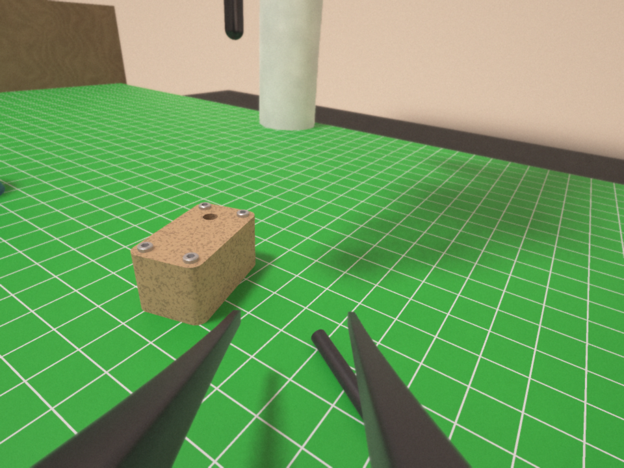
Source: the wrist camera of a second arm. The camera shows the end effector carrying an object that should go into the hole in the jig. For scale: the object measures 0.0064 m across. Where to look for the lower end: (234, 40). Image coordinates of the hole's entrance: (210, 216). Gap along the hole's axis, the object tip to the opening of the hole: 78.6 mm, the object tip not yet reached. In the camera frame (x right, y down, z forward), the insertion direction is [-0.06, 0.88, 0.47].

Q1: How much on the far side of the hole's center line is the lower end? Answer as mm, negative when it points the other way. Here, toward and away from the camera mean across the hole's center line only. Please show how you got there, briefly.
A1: Lower end at (234, 40), hole at (210, 216)
Gap along the axis ≈ 78.6 mm
Pushed straight in, it lands at (241, 239)
Its miss has a component of 23.9 px towards the camera
Scale that way ≈ 1.0 px/mm
Offset = 23.9 / 1.0 = 23.9 mm
=> -23.9
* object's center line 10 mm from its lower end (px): (233, 6)
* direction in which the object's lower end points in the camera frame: [-0.05, 0.92, 0.39]
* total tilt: 5°
